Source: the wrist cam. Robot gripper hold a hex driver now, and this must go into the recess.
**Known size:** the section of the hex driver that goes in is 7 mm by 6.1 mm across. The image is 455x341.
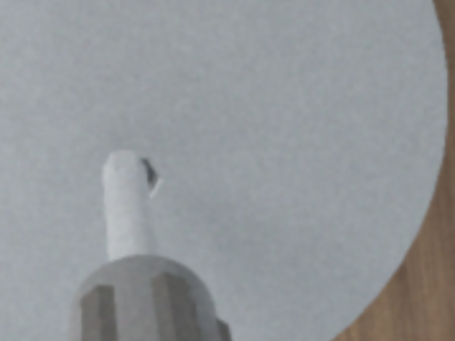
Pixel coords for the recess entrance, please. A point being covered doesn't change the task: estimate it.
[136, 179]
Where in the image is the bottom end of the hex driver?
[123, 167]
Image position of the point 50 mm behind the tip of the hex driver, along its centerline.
[139, 299]
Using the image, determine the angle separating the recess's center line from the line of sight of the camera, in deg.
13 degrees
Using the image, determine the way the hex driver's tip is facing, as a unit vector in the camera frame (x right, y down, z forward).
[-0.06, -0.45, 0.89]
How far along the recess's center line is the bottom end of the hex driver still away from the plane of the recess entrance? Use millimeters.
Unclear when looking along the axis: roughly 0 to 16 mm. A look from the side would settle it.
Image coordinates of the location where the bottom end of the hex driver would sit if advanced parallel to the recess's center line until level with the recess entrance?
[124, 157]
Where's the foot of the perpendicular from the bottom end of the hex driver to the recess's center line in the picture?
[136, 190]
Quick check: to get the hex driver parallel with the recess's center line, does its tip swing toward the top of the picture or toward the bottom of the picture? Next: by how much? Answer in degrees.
down, 7 degrees
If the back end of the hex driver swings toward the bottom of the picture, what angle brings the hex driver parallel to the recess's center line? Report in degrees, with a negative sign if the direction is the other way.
-7
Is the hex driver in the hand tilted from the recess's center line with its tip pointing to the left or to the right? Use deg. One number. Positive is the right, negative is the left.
-3
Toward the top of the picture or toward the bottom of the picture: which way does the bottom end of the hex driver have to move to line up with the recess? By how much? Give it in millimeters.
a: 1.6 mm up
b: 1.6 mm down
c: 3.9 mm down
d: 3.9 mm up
c
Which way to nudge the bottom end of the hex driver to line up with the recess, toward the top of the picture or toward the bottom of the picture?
down
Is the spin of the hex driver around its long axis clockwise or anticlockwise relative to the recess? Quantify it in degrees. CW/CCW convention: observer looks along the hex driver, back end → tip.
anticlockwise, 1 degree
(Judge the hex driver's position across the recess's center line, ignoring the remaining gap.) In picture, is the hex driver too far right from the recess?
No
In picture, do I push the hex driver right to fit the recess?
Yes
